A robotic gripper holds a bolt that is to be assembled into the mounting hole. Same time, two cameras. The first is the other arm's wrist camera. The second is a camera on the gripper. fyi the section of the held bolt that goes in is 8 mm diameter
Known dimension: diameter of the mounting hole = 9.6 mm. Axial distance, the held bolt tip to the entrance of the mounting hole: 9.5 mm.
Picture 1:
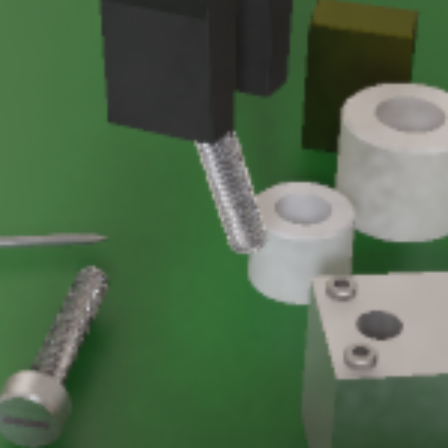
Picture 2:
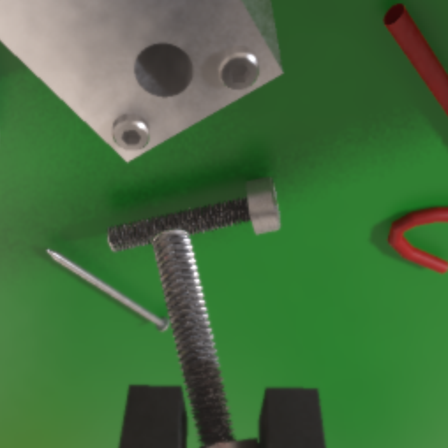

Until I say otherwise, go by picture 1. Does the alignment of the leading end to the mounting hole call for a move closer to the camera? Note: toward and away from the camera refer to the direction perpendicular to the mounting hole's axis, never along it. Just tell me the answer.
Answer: Yes
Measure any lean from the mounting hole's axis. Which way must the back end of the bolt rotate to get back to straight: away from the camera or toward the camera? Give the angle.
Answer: Away from the camera, 3.6°
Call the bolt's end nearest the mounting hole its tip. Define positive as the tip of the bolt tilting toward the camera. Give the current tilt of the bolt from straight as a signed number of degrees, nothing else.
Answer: -3.6
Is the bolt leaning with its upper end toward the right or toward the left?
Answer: Its upper end is leaning toward the left.
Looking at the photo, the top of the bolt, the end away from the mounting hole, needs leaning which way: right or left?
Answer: right
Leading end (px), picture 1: (249, 242)
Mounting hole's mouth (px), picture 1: (379, 325)
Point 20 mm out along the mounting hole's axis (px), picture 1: (388, 243)
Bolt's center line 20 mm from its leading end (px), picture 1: (223, 163)
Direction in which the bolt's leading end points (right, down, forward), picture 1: [0.19, 0.76, 0.62]
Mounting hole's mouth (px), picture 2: (163, 71)
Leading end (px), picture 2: (170, 237)
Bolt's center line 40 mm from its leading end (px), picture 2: (214, 427)
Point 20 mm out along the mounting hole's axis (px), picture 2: (168, 165)
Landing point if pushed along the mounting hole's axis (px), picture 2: (168, 201)
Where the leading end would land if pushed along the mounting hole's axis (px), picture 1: (247, 280)
